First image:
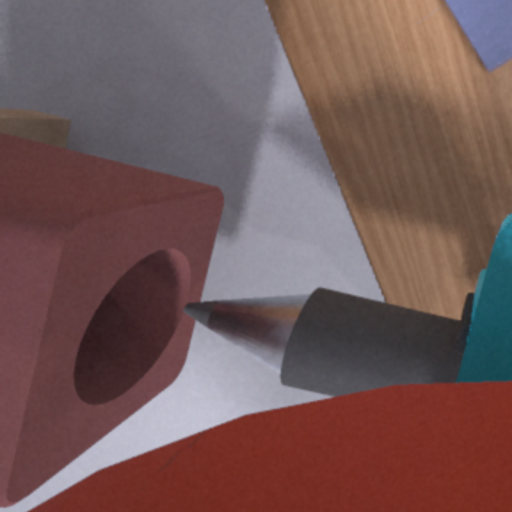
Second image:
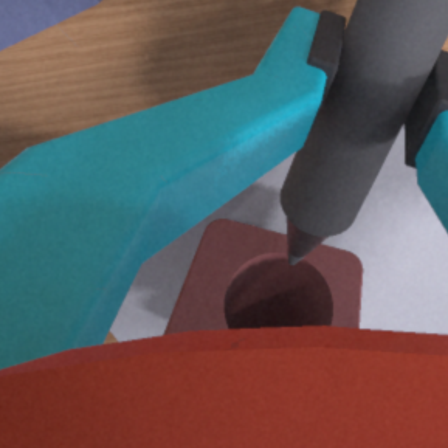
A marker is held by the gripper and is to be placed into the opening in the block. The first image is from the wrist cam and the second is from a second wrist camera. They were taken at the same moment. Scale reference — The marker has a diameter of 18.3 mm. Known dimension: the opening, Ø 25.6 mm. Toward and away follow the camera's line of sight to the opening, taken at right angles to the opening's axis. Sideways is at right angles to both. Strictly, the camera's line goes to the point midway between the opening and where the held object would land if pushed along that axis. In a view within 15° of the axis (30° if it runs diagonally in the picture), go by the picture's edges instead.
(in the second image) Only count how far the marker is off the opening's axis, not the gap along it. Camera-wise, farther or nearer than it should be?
Farther

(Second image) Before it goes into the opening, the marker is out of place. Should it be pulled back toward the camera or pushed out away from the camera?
Pulled back
